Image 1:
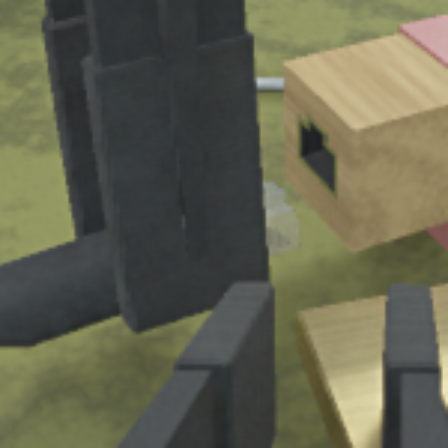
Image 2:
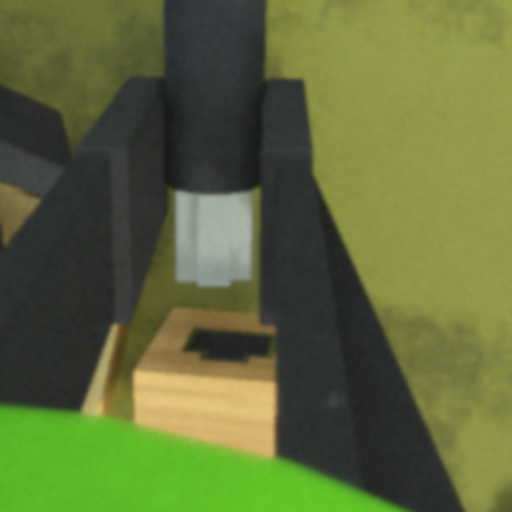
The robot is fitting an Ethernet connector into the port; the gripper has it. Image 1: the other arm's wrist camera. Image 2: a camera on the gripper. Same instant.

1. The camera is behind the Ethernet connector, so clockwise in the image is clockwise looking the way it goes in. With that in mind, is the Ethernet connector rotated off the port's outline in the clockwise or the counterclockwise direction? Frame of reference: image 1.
It's rotated off in the counterclockwise direction.
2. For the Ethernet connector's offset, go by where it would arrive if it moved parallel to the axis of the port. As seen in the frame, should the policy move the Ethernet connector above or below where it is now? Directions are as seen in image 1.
Above
